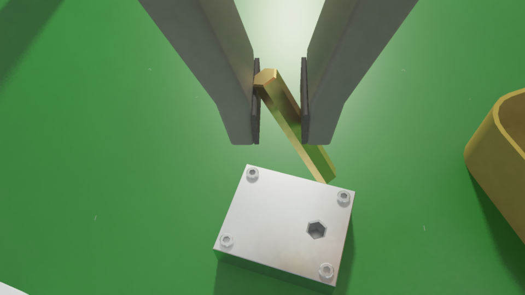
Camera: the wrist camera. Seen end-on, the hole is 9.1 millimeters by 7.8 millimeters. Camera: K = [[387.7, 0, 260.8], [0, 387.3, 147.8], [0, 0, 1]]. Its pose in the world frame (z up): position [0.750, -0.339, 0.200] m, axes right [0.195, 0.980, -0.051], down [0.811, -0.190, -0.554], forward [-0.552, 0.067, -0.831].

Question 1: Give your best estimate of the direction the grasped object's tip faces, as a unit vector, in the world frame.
[0.21, 0.38, -0.90]

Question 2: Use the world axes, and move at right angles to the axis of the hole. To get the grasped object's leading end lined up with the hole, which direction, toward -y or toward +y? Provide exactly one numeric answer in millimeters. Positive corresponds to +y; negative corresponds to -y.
0

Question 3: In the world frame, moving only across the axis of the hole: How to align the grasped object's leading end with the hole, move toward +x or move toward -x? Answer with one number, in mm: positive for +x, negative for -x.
0

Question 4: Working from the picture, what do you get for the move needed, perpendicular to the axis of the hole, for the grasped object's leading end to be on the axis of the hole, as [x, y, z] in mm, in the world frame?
[-0.1, -0.1, 0.0]

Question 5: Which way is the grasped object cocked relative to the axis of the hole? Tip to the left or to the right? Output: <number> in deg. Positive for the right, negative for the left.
26

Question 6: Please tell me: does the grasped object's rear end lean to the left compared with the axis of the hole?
yes

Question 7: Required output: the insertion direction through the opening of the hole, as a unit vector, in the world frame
[0.00, 0.00, -1.00]

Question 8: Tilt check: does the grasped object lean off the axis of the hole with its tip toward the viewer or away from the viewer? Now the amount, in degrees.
2° toward

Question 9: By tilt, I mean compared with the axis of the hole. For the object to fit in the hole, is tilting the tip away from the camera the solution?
Yes

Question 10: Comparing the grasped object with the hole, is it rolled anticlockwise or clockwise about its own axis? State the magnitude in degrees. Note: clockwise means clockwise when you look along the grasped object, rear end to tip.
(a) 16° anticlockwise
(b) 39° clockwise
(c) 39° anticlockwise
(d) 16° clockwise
a

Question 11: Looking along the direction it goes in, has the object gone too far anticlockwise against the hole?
Yes

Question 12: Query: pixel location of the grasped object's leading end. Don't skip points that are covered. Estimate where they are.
x=326, y=175

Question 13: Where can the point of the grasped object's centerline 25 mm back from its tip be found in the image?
x=300, y=134

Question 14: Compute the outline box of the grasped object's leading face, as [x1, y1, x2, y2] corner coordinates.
[318, 167, 335, 183]

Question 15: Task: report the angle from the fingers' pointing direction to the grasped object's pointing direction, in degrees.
26

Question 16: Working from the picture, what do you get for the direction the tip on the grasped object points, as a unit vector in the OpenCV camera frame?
[0.46, 0.59, 0.66]

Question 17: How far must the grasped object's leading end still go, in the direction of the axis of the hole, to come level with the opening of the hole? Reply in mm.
53 mm

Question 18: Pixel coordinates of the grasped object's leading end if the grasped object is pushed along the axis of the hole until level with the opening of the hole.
x=316, y=229

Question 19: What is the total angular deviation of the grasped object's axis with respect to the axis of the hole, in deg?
26
